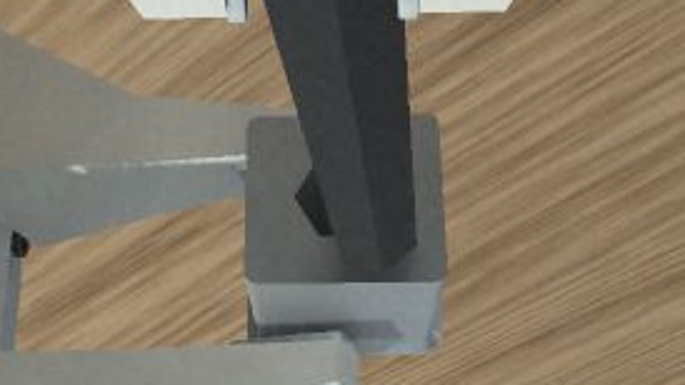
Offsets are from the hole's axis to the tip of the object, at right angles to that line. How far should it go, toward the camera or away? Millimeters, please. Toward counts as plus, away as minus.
-6 mm

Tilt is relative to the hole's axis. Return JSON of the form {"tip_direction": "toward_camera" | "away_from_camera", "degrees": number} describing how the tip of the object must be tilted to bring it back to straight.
{"tip_direction": "toward_camera", "degrees": 6}

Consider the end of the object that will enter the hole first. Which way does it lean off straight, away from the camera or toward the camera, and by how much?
Away from the camera, 6°

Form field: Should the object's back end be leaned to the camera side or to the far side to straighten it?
The back end should be leaned 6° to the far side.

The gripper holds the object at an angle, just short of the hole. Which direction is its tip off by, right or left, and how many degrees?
Right, 4 degrees

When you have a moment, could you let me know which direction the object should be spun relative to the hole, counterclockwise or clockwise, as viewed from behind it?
Counterclockwise

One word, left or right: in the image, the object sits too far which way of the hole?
right

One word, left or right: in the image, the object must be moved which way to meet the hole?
left

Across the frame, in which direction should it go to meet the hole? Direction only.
left
